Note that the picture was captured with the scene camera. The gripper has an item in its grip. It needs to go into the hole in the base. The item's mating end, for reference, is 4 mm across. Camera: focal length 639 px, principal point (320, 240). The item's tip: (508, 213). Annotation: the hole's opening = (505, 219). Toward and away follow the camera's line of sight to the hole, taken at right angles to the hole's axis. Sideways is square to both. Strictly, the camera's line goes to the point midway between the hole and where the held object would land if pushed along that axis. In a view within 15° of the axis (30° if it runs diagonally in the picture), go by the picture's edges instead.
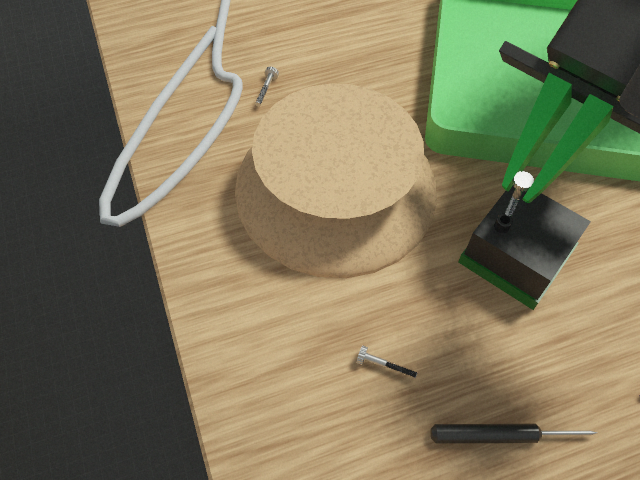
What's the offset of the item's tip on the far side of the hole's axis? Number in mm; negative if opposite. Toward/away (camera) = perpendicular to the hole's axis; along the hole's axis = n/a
+3.1
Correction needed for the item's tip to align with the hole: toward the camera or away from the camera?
toward
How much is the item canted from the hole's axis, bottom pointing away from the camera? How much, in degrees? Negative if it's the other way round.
+3
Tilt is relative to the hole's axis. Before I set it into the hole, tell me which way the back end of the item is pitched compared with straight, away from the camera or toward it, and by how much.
Toward the camera by 3°
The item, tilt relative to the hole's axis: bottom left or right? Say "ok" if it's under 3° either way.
ok
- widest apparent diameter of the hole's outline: 10 px
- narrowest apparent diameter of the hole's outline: 8 px
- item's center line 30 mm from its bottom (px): (523, 180)
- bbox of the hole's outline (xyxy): [500, 215, 510, 223]
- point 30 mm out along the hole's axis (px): (521, 185)
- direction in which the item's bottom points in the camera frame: [0.02, 0.49, 0.87]
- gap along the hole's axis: 2.1 mm
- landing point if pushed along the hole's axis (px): (507, 215)
